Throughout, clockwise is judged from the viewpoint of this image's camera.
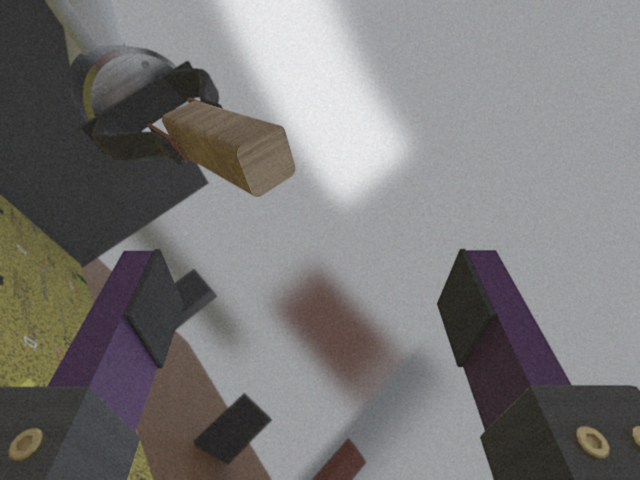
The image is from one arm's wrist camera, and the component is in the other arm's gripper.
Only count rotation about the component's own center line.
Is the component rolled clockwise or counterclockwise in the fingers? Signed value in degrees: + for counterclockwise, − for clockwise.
-8.7

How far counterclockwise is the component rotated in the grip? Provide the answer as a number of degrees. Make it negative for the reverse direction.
-8.7
